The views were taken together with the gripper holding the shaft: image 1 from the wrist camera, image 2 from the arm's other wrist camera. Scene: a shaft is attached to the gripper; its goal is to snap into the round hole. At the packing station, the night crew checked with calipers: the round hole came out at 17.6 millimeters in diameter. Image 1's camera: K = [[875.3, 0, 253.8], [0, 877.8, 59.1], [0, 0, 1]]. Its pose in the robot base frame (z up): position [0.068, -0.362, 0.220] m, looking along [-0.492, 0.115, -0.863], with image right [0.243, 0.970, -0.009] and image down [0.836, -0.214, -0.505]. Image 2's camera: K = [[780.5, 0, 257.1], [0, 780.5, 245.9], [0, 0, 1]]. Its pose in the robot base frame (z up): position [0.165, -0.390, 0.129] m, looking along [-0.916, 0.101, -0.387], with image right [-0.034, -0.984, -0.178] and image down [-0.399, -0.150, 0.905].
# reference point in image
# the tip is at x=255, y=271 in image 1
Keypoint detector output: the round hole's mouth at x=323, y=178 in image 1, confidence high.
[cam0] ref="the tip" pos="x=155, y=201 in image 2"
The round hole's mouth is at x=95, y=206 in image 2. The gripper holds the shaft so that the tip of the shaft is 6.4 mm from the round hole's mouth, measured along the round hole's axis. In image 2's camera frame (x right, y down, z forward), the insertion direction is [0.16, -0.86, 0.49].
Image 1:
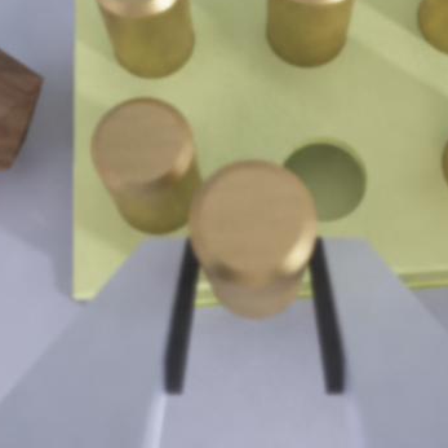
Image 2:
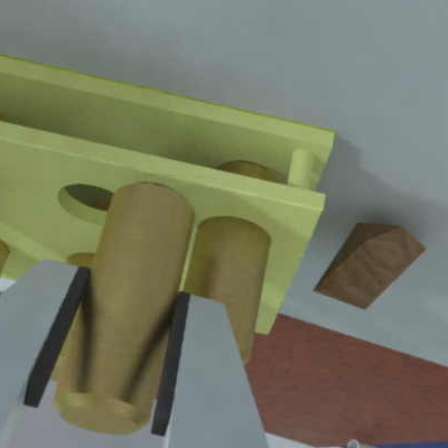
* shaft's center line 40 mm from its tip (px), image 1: x=252, y=229
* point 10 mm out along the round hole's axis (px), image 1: x=326, y=163
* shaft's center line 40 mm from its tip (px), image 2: x=108, y=382
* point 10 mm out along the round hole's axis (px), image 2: x=83, y=243
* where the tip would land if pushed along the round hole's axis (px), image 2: x=162, y=176
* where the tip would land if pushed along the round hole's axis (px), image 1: x=255, y=277
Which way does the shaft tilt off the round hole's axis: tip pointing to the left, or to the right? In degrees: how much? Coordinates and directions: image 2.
left, 1°
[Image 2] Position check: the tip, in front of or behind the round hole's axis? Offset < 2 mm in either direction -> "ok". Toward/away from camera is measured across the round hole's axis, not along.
in front
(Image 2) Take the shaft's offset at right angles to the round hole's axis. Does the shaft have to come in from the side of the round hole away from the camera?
No
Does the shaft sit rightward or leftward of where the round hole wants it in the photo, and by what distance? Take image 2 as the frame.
Rightward, 12.2 mm
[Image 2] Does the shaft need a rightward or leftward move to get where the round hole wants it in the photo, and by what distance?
Leftward, 12.2 mm
